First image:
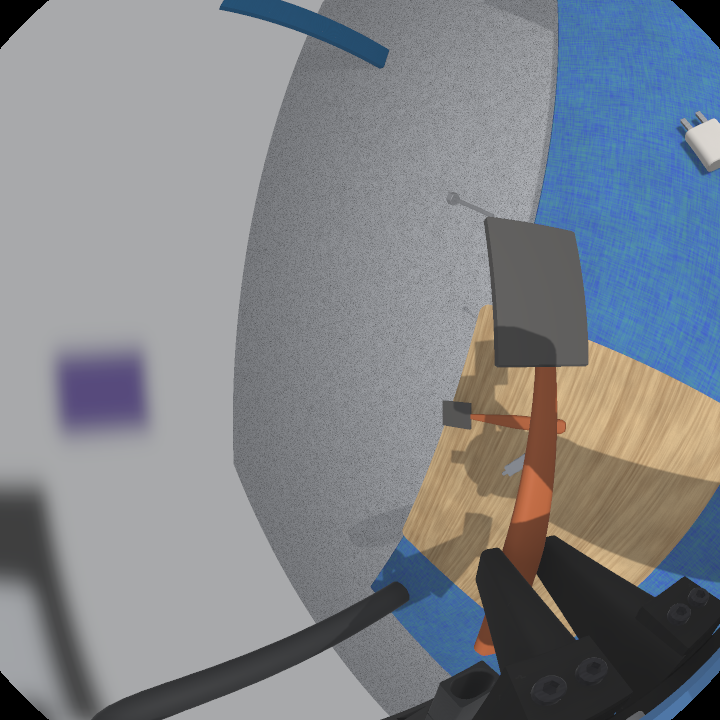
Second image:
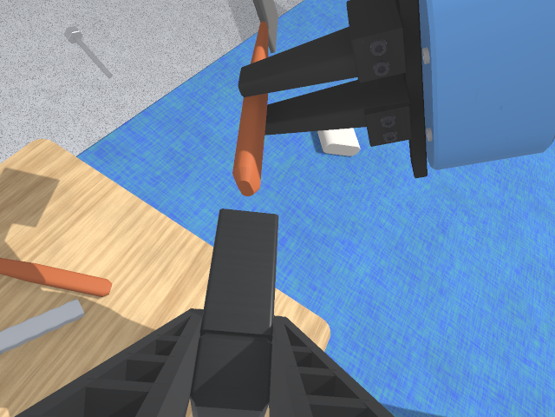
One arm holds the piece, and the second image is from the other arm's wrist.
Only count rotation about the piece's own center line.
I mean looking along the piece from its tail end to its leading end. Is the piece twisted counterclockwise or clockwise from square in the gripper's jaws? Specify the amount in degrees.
0°
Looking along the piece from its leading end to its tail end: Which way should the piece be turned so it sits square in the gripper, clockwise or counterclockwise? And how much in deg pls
0°
